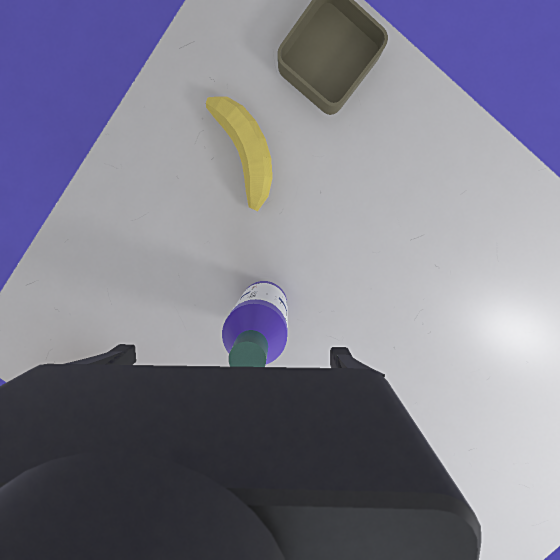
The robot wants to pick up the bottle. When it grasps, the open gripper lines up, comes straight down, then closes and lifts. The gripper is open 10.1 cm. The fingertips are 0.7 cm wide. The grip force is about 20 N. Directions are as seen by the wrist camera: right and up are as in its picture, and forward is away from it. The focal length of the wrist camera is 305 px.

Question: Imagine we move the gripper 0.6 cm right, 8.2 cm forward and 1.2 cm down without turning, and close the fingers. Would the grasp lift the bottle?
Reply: Yes

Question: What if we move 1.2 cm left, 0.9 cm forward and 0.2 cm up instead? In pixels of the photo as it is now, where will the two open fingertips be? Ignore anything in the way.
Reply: (122, 345) and (304, 348)

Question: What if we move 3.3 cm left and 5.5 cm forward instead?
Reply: (126, 334) and (270, 336)

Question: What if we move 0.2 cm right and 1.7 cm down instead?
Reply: (141, 385) and (334, 388)

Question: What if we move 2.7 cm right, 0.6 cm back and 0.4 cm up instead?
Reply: (185, 348) and (386, 351)
